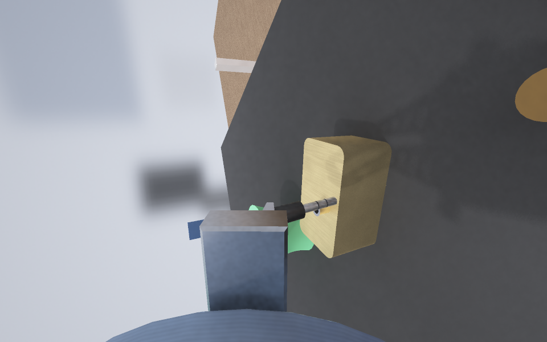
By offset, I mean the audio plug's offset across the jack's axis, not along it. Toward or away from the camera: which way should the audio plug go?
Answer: Away from the camera
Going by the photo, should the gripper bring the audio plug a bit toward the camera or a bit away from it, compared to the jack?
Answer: A bit away from the camera, 31.9 mm.
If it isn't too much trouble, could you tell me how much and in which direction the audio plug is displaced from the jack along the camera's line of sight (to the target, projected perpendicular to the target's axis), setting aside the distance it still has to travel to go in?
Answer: 31.9 mm toward the camera
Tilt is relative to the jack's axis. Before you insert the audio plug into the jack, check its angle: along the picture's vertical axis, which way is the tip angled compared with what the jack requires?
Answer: Up
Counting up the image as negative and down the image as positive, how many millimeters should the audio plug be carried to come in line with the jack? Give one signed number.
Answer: +4.2 mm
